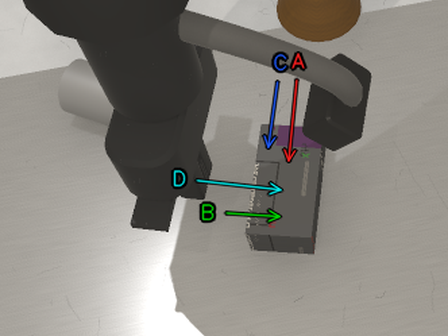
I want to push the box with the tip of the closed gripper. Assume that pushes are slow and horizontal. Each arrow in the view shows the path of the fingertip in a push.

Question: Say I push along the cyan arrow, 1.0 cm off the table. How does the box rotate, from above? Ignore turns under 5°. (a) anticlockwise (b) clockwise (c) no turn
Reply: c
